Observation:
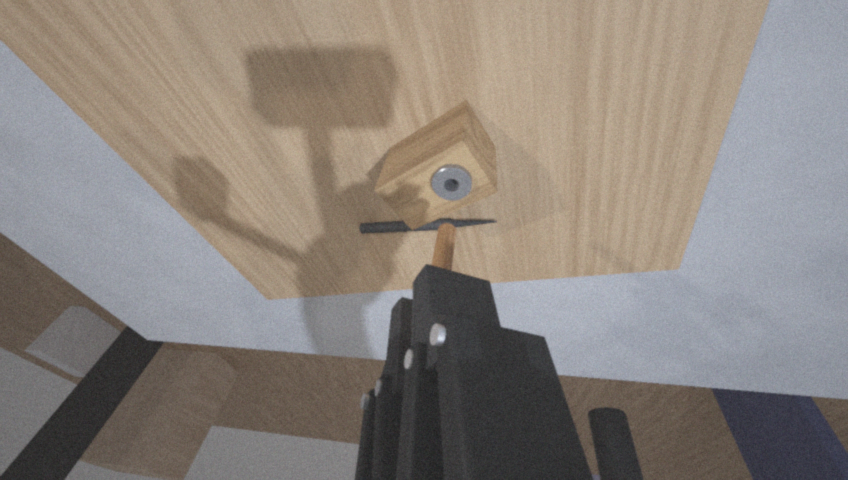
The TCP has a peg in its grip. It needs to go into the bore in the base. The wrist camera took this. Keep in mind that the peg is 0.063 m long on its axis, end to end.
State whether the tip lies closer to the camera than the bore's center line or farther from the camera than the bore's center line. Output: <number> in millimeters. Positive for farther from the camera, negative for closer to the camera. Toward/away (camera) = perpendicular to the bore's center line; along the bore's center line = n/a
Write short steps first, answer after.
Tip at (447, 230), bore at (451, 185)
Gap along the axis ≈ 38.1 mm
Pushed straight in, it lands at (453, 179)
Its miss has a component of 5.6 px closer to the camera
Scale that way ≈ 1.59 px/mm
Offset = 5.6 / 1.59 = 3.5 mm
Final answer: -3.5

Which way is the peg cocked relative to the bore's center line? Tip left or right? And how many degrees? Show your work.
Tip at (447, 230)
20 mm back along its center line: (442, 260)
If it were straight, that would be at (443, 265)
The difference has a component of 1.1 px left
At about 2.55 px/mm, that's 1.1 / 2.55 = 0.4 mm
Its tail end leans asin(0.4 / 20) = 1° that way, so its tip points right
Final answer: right, 1°

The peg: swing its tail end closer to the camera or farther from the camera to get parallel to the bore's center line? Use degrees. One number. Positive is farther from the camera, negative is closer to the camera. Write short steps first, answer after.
If it were straight, the peg would be seen about 44° from end-on
It's seen about 35° from end-on
Its tail end leans 44 - 35 = 9° closer to the camera, so its tip points farther from the camera
Final answer: 9
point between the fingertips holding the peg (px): (437, 296)
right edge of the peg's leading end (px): (456, 232)
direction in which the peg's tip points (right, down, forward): [0.14, -0.59, 0.79]
